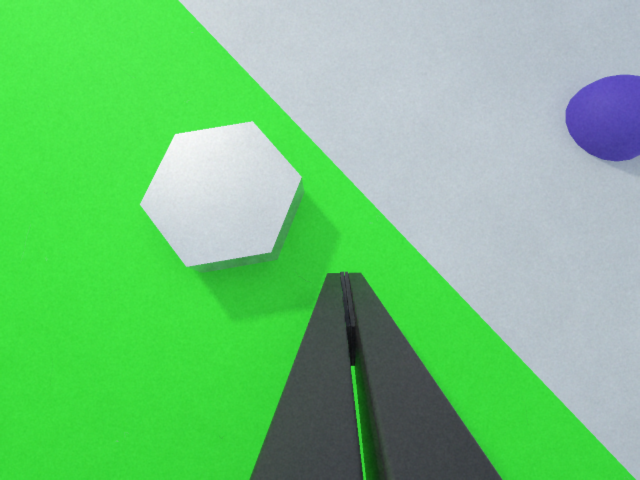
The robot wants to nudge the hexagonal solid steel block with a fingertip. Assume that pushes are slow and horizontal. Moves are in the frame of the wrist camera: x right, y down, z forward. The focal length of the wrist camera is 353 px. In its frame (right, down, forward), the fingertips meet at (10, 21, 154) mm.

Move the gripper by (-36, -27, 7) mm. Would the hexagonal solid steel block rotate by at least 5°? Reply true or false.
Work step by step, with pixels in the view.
The push goes from (344, 287) to (263, 226).
In the view, it goes mostly left.
The center of mass is at (227, 197). Projected to the push's height, it's at (224, 194).
The push's line passes through the center of mass.
Pushing left, through the center of mass, slides it with almost no turn.
Answer: false
